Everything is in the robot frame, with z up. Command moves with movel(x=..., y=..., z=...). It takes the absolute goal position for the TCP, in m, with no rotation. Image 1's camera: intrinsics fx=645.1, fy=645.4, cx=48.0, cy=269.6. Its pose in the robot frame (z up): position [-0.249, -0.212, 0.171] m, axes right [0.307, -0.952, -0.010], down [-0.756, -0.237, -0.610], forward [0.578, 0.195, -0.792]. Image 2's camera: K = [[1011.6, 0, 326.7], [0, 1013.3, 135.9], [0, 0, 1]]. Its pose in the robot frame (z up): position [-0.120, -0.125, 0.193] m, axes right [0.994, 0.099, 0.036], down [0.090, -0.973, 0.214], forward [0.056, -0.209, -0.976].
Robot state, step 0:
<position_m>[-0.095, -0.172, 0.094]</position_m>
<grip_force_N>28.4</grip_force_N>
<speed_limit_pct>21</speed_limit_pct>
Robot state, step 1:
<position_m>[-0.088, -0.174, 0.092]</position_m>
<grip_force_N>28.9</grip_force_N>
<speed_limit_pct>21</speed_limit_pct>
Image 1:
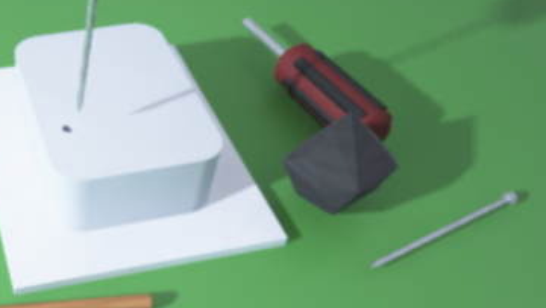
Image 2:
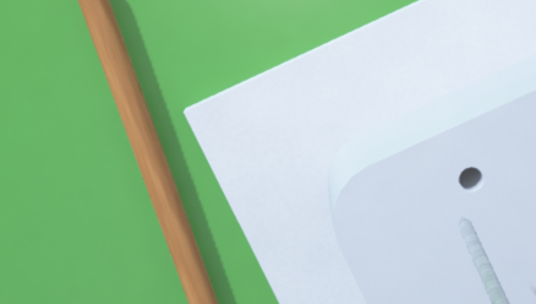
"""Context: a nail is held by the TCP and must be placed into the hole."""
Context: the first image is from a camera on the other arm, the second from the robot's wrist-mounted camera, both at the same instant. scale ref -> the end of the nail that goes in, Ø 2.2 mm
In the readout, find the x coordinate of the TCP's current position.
-0.088 m
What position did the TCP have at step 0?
[-0.095, -0.172, 0.094]
